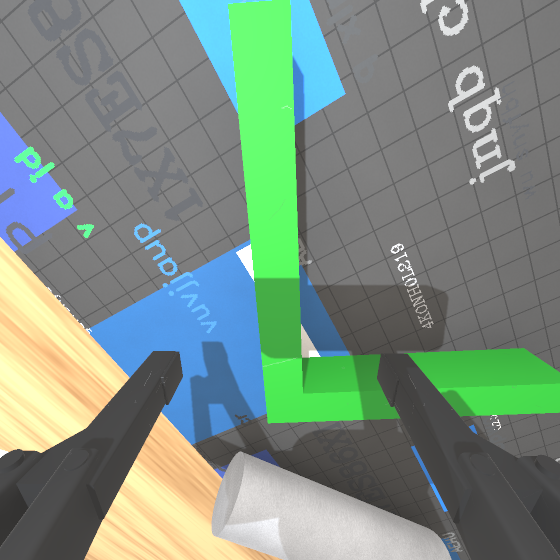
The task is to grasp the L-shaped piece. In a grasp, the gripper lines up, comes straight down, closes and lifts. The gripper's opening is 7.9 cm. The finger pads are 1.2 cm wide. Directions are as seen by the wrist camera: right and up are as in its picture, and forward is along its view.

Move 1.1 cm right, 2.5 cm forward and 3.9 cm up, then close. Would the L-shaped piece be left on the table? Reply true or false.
false

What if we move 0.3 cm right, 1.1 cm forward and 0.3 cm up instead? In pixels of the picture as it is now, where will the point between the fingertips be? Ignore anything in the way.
(286, 349)

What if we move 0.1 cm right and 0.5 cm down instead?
(282, 378)
